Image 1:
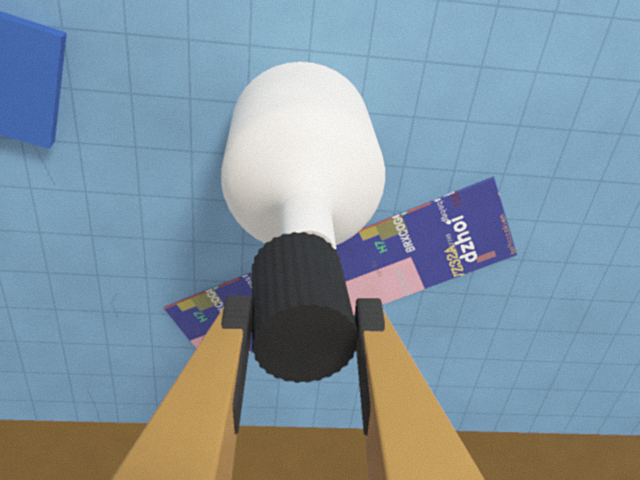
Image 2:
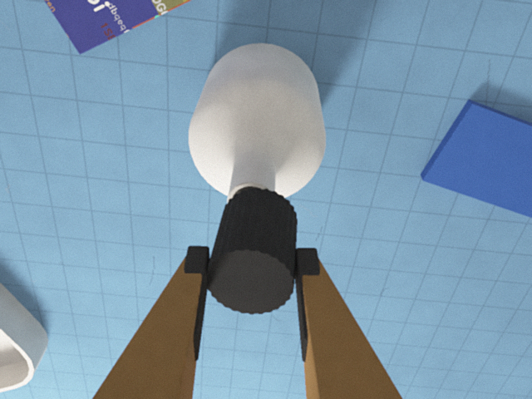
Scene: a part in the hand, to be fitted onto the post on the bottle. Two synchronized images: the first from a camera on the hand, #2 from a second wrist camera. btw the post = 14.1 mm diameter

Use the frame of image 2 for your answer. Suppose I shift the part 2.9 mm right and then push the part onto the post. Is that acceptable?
Not yet. That move goes the wrong way. Tilt the part's tail end 3° right, pivoting on its leading end. Move the part 2.9 mm left. Then slide it straight on.
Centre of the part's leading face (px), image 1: x=296, y=269
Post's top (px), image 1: x=307, y=253
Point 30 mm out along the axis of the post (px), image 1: x=312, y=337
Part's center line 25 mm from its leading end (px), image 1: x=305, y=343
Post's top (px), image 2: x=251, y=202
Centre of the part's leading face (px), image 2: x=259, y=219
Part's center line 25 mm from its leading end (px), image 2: x=249, y=282
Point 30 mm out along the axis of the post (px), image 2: x=243, y=273
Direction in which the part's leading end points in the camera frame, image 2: [0.09, -0.56, 0.82]
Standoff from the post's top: 7.3 mm
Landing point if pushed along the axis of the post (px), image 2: x=260, y=204
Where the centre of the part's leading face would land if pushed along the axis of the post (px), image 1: x=296, y=251

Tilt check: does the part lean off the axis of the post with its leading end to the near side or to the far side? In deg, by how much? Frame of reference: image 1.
0°

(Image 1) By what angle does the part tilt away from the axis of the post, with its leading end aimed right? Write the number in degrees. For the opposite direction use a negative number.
-3
